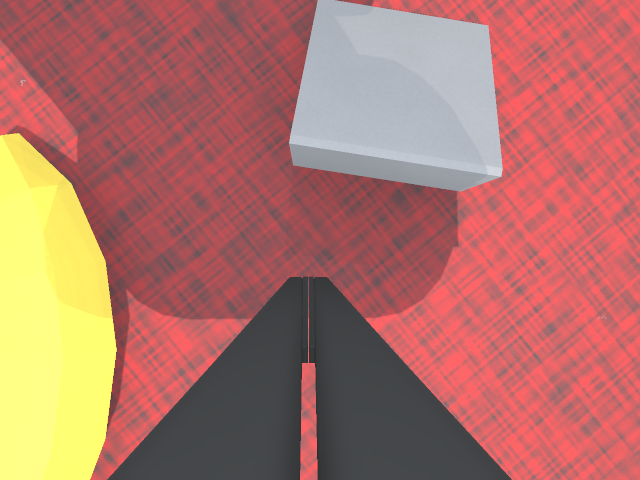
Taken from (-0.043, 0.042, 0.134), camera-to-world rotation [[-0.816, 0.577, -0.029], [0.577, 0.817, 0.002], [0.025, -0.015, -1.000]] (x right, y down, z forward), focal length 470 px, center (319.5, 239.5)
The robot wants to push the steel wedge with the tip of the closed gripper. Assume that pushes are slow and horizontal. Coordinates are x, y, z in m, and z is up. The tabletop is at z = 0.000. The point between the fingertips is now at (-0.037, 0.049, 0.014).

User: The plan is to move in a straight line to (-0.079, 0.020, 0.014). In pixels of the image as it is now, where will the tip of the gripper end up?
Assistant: (374, 99)

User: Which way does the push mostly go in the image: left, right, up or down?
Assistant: up

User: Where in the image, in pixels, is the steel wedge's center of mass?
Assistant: (392, 109)

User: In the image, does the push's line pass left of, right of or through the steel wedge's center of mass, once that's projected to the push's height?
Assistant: Left of it

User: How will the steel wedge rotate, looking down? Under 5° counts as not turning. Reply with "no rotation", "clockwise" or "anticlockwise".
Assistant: clockwise
